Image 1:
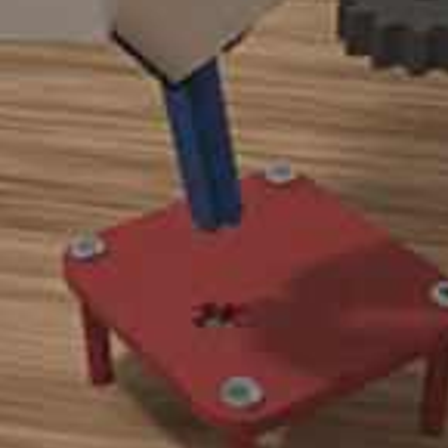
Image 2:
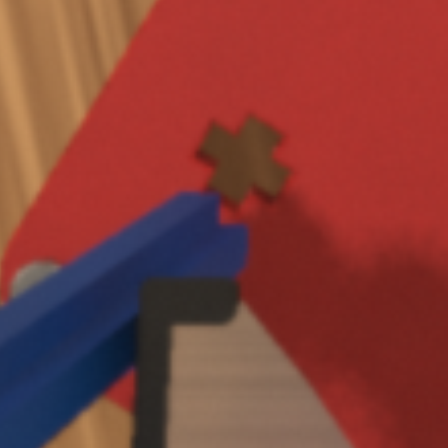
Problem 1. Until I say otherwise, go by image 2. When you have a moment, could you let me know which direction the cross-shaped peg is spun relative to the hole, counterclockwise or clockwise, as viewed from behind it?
Counterclockwise
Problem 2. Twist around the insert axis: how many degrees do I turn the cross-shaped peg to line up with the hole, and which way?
31°, clockwise
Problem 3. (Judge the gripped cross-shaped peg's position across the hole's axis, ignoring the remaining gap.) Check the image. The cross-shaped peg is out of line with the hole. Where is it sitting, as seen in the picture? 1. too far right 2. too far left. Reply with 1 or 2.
2
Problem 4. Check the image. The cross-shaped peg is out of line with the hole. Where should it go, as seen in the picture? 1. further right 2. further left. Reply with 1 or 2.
1
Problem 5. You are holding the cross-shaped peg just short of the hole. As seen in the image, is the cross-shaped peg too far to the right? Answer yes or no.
No
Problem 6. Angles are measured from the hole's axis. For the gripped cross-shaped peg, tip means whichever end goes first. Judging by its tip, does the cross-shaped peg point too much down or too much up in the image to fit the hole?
down
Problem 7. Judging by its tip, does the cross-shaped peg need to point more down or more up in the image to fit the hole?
up
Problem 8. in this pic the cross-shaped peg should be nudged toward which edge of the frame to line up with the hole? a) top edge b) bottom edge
a
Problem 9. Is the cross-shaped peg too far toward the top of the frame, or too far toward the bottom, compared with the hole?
Too far toward the bottom
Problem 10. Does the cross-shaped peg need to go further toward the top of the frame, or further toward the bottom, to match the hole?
Further toward the top
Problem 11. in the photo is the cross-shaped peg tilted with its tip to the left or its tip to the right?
right
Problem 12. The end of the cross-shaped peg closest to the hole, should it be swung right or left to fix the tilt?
It should be swung left.
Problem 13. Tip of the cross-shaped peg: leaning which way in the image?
Right
